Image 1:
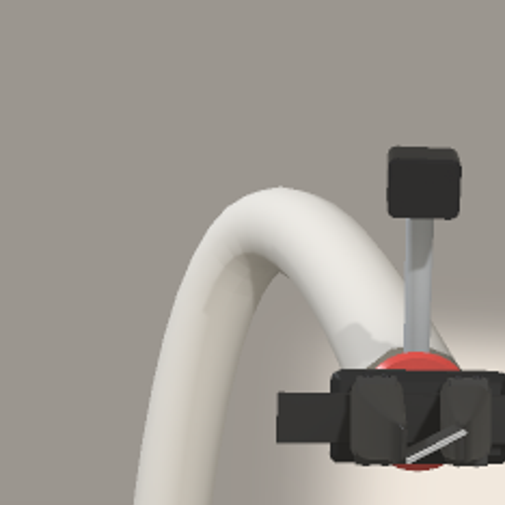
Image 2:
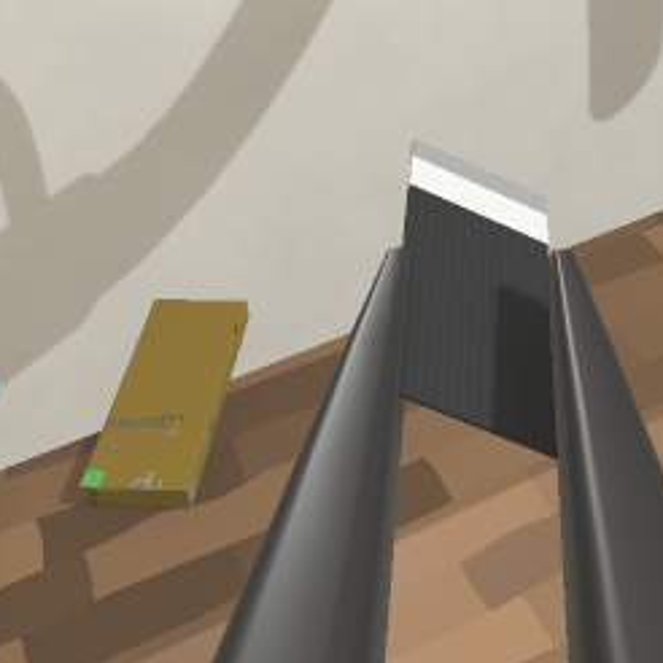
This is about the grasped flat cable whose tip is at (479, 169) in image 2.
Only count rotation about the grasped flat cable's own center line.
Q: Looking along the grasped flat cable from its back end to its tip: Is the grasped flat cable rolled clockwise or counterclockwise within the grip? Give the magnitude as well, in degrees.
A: 28° clockwise

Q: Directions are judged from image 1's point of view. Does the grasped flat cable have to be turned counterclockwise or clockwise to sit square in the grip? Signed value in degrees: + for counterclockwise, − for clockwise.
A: -28
